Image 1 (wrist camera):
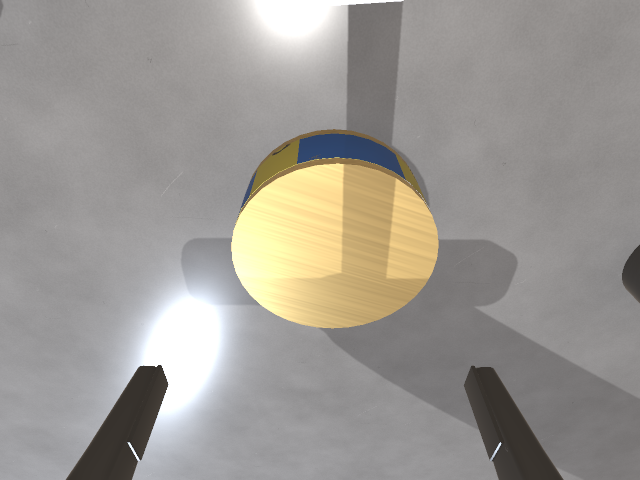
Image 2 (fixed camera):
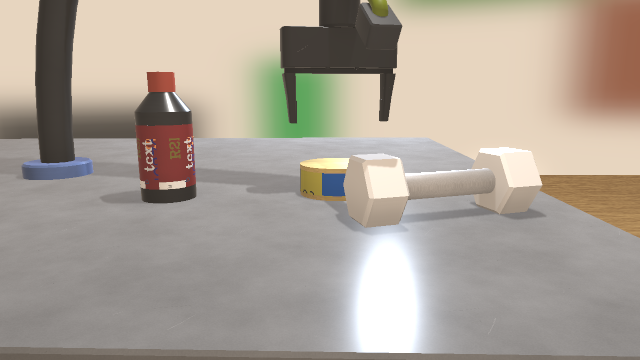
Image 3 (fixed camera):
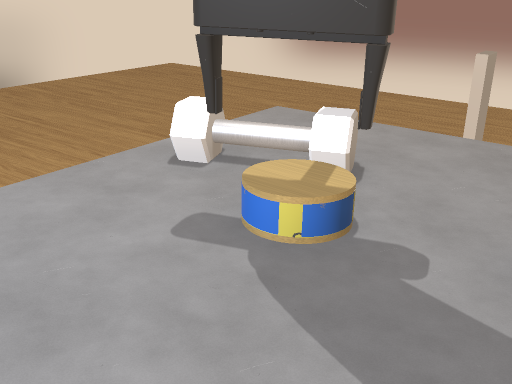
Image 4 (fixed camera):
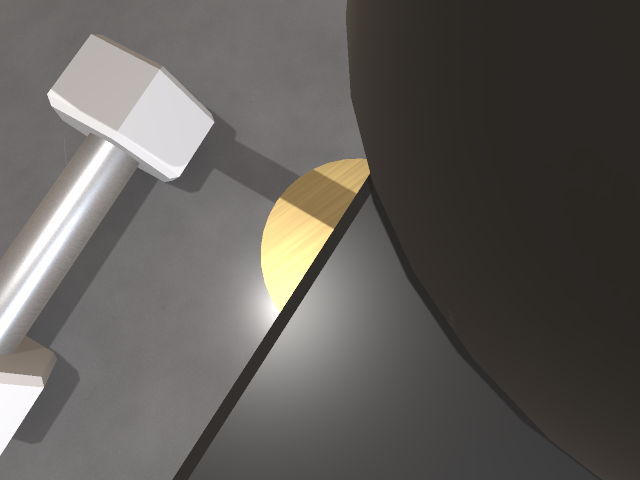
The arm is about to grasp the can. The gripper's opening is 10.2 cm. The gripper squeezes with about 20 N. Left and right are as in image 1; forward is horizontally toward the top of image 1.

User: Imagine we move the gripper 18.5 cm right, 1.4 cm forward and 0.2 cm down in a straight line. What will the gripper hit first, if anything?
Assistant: The bottle
